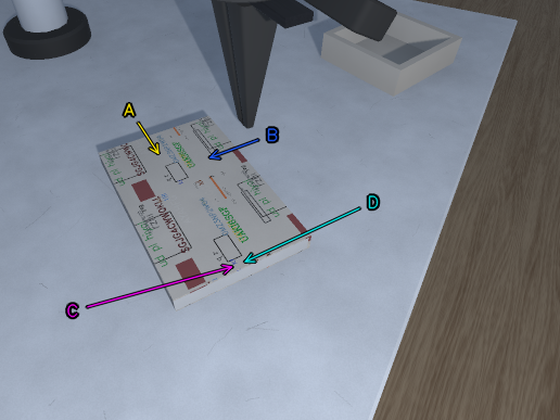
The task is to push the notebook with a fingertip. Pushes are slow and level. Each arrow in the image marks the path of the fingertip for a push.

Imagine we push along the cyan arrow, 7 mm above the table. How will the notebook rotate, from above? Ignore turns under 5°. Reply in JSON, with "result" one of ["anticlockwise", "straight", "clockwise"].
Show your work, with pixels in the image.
The push goes from (359, 208) to (245, 261).
In the image, it goes mostly left.
The center of mass is at (195, 196).
The push's line passes below the center of mass.
Pushing left, below the center of mass, turns it clockwise.
Answer: {"result": "clockwise"}
